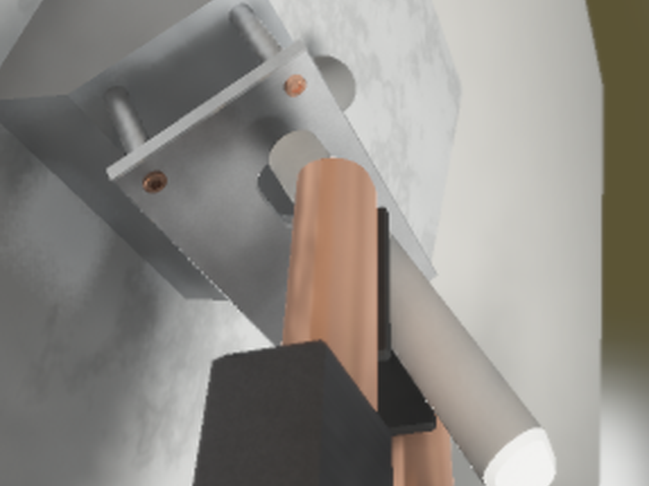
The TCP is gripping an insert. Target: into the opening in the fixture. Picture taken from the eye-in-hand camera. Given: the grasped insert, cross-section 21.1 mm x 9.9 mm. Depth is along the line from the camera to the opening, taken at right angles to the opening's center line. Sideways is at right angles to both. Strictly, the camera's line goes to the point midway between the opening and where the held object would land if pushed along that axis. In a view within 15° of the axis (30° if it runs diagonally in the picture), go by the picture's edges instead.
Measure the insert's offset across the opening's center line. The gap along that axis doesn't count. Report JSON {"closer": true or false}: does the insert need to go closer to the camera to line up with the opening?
{"closer": false}
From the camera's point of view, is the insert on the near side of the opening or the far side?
The near side.
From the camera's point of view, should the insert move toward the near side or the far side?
Toward the far side.
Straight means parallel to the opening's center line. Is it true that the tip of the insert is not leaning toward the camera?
No
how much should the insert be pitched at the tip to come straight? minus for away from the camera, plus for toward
-2°
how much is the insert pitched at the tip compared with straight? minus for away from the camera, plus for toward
+2°
